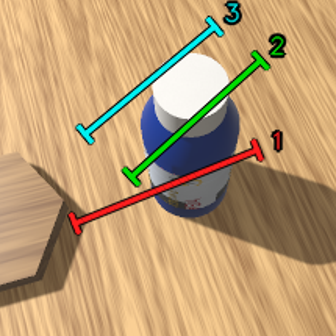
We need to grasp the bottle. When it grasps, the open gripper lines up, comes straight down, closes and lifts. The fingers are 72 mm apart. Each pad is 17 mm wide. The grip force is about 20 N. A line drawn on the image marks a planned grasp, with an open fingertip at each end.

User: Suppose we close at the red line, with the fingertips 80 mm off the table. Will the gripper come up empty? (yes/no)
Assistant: yes
